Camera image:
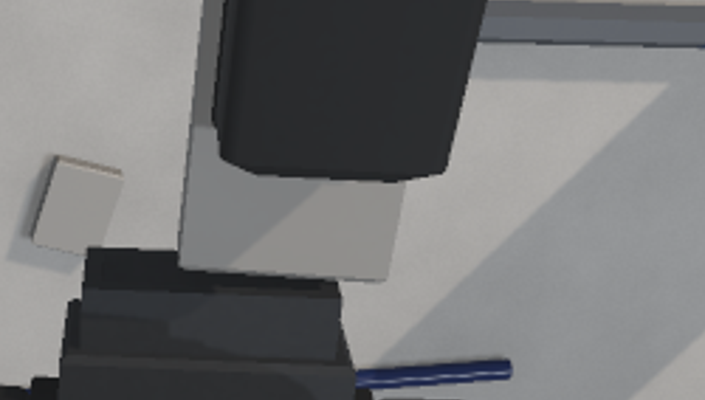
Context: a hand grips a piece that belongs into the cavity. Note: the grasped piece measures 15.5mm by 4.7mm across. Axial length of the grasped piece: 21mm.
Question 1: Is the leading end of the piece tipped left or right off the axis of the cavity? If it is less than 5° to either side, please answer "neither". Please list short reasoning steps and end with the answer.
Leading end at [279, 266]
10 mm back along its center line: [298, 139]
If it were straight, that would be at [292, 138]
The difference has a component of 6.0 px right
At about 13.95 px/mm, that's 6.0 / 13.95 = 0.4 mm
Its rear end leans asin(0.4 / 10) = 2° that way, so its leading end points left
Answer: neither
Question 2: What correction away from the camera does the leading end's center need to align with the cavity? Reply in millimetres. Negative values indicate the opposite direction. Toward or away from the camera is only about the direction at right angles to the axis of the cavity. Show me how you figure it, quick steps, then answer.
Leading end at [279, 266], cavity at [210, 271]
Gap along the axis ≈ 0.5 mm
Pushed straight in, it lands at [278, 272]
Its miss has a component of 4.7 px away from the camera
Scale that way ≈ 5.1 px/mm
Offset = 4.7 / 5.1 = 0.9 mm
Answer: -0.9
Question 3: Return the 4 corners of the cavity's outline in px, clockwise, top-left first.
[104, 254], [313, 262], [321, 290], [101, 281]
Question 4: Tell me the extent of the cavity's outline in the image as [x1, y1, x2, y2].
[101, 254, 321, 290]
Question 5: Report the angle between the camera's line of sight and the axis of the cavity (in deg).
67°
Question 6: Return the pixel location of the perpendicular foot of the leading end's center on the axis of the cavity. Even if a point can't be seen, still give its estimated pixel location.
[210, 266]
